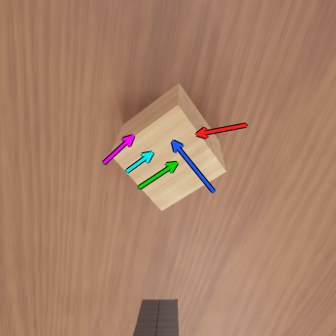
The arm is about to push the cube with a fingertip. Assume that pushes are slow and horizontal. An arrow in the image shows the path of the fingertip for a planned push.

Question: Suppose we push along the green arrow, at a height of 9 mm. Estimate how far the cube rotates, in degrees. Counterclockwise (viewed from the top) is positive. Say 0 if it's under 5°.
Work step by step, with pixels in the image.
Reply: The push goes from (139, 187) to (175, 163).
In the image, it goes mostly right.
The center of mass is at (170, 146). Projected to the push's height, it's at (171, 136).
The push's line passes below the center of mass.
Pushing right, below the center of mass, turns it counterclockwise.
Answer: 32
